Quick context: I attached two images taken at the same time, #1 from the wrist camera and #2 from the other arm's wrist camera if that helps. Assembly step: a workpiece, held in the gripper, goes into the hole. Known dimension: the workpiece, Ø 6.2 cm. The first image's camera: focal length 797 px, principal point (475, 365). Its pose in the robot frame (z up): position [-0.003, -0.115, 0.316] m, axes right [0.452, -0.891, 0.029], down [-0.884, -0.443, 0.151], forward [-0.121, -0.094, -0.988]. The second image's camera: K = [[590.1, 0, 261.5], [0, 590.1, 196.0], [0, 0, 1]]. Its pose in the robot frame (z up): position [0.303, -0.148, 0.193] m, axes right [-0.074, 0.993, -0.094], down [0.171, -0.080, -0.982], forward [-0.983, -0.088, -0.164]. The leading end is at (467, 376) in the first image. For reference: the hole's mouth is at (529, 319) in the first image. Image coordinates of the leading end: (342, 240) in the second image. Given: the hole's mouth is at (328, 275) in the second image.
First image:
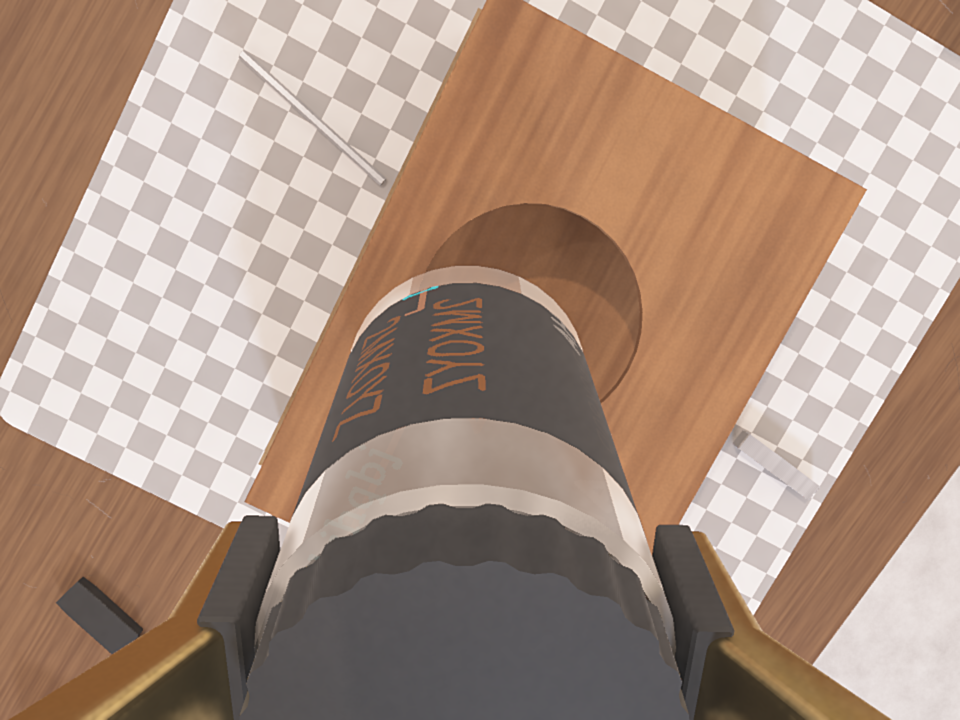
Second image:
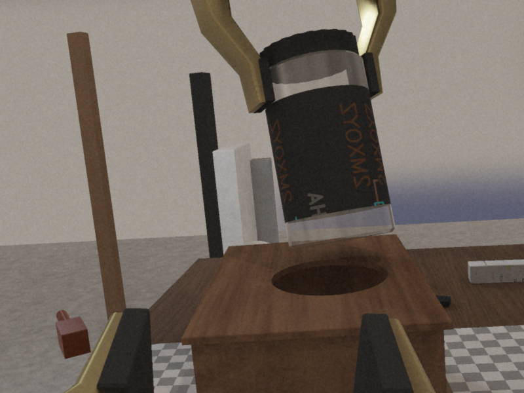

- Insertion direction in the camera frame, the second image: [0.09, 0.98, 0.16]
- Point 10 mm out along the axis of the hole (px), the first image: (533, 322)
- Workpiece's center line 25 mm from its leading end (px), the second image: (334, 198)
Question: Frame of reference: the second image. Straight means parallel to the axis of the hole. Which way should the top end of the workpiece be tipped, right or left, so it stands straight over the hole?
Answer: It should be tipped right.
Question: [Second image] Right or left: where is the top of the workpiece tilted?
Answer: left
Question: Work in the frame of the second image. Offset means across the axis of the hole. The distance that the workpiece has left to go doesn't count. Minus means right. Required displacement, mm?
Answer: 9 mm
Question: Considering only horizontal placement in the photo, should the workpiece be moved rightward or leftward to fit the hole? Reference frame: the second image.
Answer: It should be moved leftward.
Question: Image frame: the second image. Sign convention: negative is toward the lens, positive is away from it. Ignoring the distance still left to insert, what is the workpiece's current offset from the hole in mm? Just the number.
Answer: 21
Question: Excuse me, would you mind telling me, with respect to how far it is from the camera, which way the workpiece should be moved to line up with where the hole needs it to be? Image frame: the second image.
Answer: Nearer the camera
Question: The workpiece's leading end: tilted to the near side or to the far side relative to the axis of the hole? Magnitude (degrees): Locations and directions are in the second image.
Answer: 13.9° to the near side
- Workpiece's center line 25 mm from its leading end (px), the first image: (466, 420)
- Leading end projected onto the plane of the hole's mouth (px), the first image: (466, 368)
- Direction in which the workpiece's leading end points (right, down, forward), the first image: [-0.01, -0.40, 0.92]
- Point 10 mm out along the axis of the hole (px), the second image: (327, 258)
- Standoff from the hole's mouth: 14 mm
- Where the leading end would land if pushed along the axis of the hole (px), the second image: (344, 264)
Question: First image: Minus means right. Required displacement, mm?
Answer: -18 mm
